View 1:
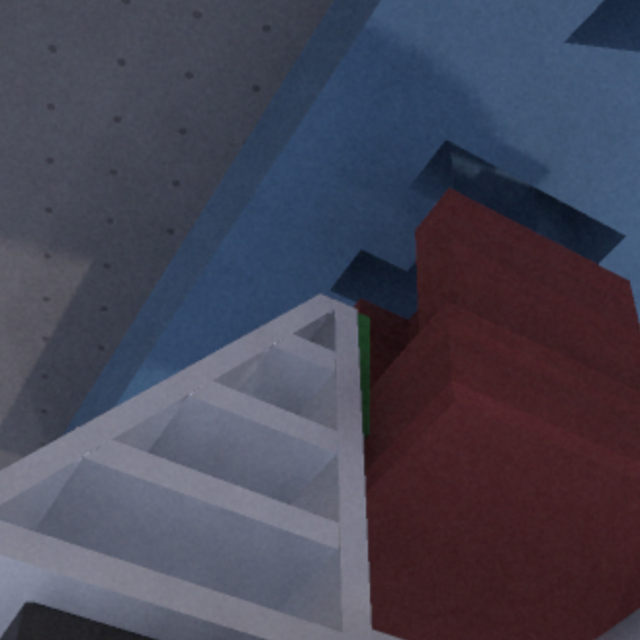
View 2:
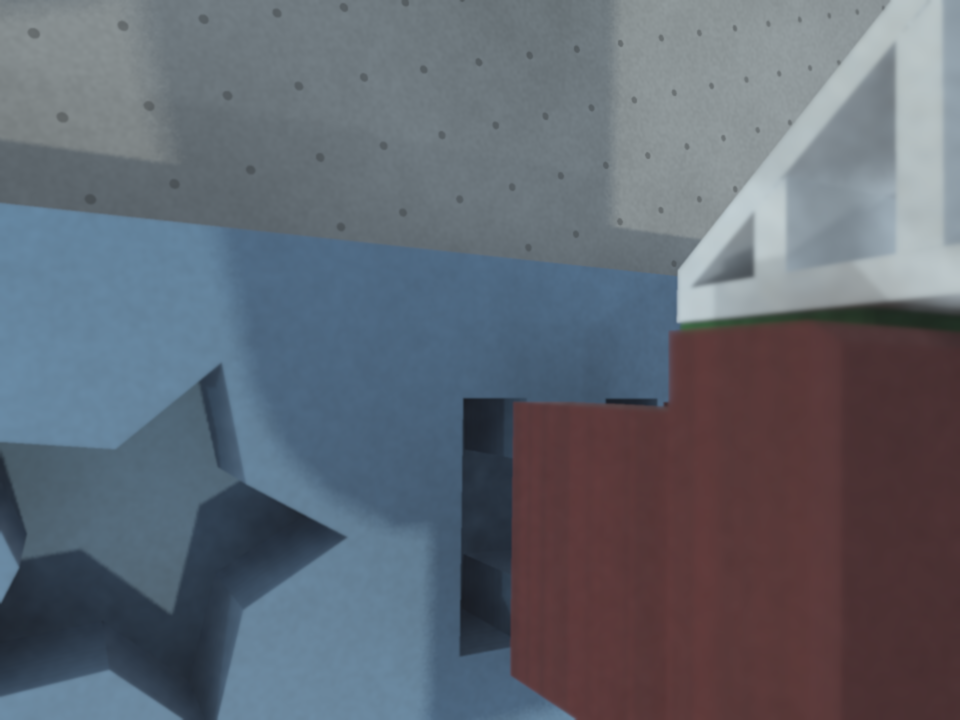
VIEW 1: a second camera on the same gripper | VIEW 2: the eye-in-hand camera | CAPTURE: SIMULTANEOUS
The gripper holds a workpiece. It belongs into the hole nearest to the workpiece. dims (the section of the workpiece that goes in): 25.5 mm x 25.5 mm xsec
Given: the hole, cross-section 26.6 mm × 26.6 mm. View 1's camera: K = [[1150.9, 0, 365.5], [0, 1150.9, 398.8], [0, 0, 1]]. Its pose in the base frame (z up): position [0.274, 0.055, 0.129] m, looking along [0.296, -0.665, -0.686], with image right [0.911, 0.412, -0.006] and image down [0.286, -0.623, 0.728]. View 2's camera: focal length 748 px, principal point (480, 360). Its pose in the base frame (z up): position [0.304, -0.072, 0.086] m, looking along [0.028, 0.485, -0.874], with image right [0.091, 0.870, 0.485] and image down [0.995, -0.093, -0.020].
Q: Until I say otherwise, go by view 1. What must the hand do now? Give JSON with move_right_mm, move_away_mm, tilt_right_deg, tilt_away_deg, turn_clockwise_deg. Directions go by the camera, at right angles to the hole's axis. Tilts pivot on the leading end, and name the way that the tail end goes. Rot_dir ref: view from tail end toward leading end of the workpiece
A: {"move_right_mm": 0.1, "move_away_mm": 0.5, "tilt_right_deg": 0, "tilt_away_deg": 0, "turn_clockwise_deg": 0}
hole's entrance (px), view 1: (474, 263)
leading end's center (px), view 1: (477, 307)
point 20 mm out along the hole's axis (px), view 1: (484, 378)
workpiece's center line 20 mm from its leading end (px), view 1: (488, 432)
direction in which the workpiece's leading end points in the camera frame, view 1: [0.01, -0.73, 0.69]
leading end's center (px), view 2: (618, 526)
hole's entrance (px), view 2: (566, 517)
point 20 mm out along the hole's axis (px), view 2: (698, 553)
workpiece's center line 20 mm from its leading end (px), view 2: (782, 571)
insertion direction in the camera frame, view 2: [-0.48, 0.02, 0.87]
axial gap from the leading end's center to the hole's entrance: 0.87 cm
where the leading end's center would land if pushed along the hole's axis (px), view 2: (568, 513)
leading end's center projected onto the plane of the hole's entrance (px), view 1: (473, 261)
